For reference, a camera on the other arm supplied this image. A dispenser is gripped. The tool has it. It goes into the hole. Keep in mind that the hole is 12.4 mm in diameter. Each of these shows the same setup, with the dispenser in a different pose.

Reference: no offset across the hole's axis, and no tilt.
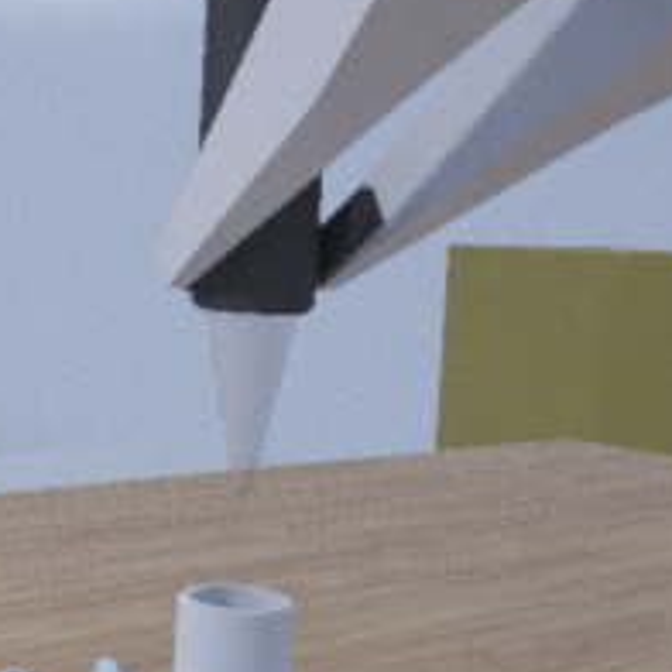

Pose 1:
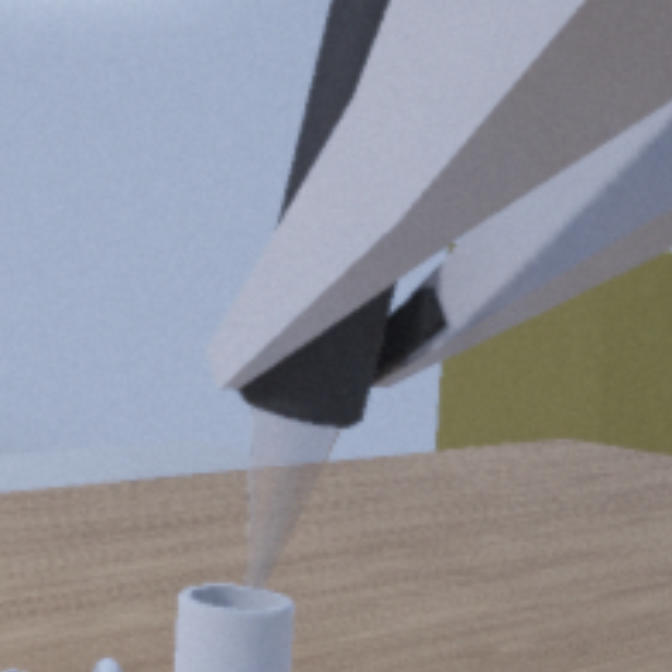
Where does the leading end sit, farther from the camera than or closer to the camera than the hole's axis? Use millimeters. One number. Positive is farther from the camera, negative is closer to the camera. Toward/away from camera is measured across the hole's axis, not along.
-3.8
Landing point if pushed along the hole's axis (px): (253, 606)
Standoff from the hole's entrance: 2.6 mm

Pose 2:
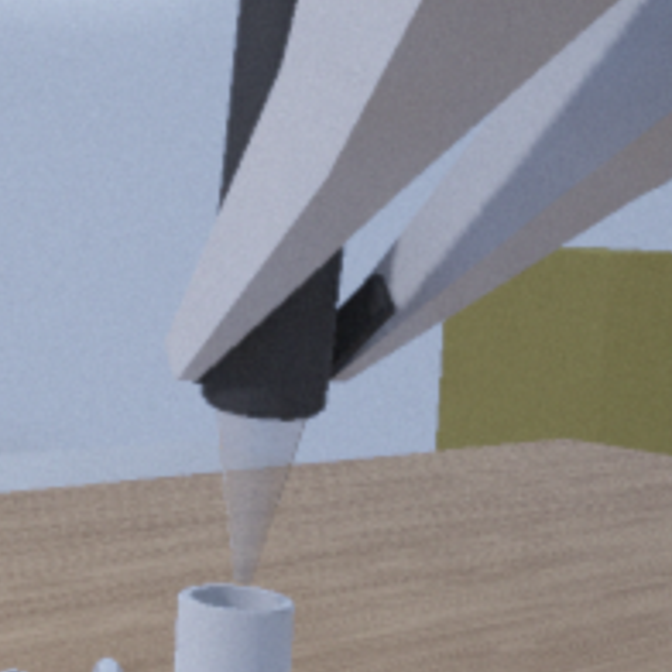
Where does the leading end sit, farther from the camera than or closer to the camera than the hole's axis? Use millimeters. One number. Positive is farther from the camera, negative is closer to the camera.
-1.2
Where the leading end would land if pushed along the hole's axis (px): (242, 600)
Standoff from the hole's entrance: 2.7 mm

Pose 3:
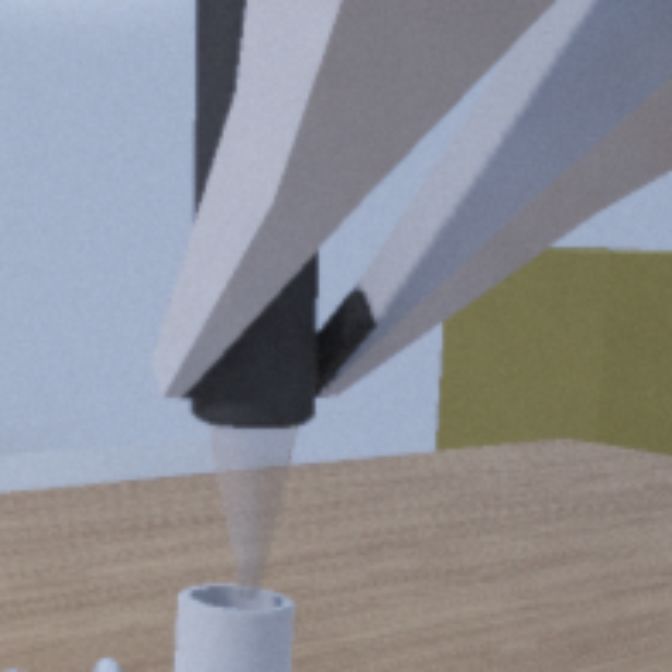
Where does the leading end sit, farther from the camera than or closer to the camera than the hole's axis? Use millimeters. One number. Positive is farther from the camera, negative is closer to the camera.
0.4
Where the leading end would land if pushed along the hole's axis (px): (249, 598)
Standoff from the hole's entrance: 0.2 mm

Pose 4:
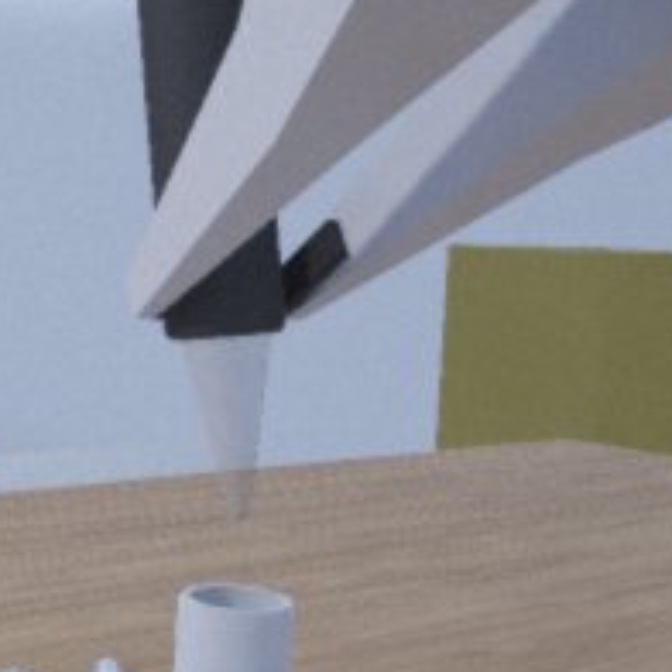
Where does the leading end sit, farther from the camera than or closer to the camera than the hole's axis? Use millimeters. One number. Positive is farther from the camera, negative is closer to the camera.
0.0
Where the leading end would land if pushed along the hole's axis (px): (236, 598)
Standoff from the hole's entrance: 11.0 mm
